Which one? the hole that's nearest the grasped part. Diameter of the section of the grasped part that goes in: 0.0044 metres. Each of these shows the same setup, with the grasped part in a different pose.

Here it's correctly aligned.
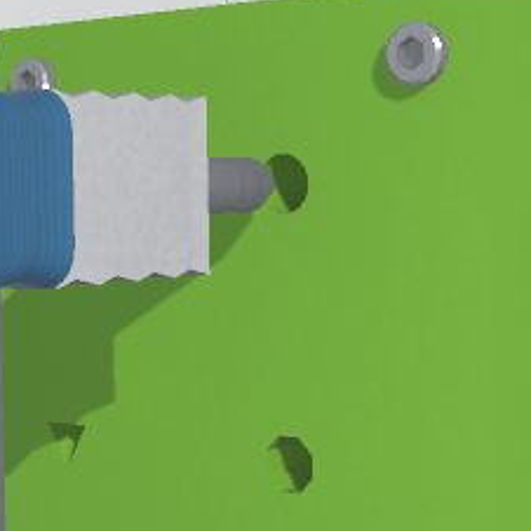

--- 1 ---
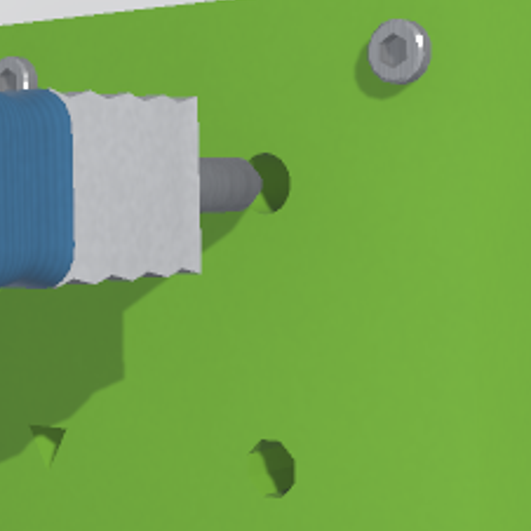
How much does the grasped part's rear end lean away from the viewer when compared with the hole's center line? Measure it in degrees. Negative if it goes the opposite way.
-2
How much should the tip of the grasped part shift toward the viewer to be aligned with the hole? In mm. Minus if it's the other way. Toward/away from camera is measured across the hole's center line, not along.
1.3
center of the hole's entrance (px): (265, 183)
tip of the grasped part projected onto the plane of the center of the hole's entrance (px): (252, 183)

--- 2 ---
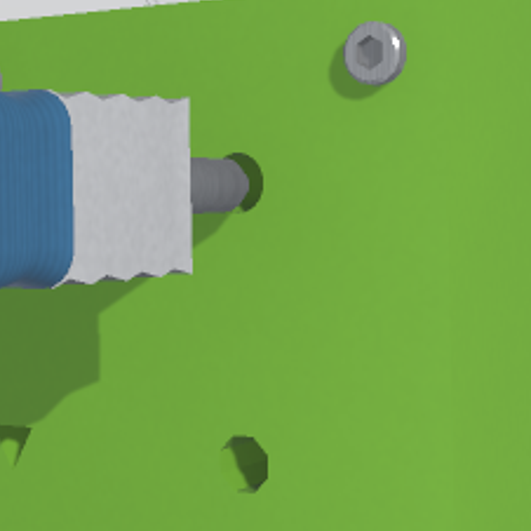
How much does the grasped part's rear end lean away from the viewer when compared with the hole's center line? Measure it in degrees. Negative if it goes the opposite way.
0
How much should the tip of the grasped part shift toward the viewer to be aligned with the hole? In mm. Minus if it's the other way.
-0.1
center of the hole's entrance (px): (237, 183)
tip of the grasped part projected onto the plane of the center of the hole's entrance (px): (239, 184)

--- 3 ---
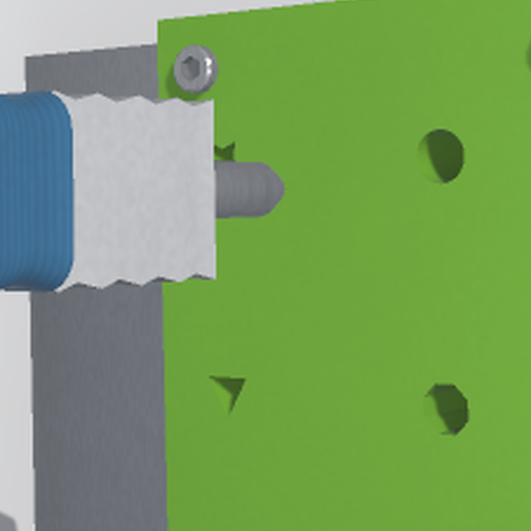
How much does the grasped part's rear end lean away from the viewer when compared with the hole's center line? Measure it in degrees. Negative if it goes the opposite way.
2
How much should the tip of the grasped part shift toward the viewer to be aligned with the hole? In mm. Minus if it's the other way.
1.9
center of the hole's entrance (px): (440, 156)
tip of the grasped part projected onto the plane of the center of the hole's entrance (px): (422, 185)

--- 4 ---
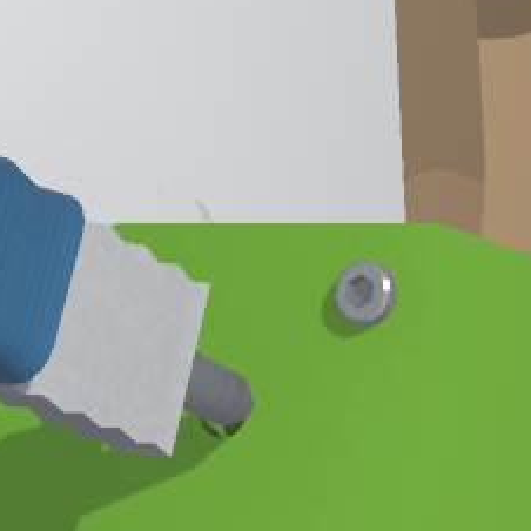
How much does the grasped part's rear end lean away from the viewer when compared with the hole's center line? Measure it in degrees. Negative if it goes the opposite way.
0
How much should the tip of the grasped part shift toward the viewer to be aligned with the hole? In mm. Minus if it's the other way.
-3.3
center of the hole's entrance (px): (222, 407)
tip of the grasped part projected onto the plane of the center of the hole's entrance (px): (256, 408)
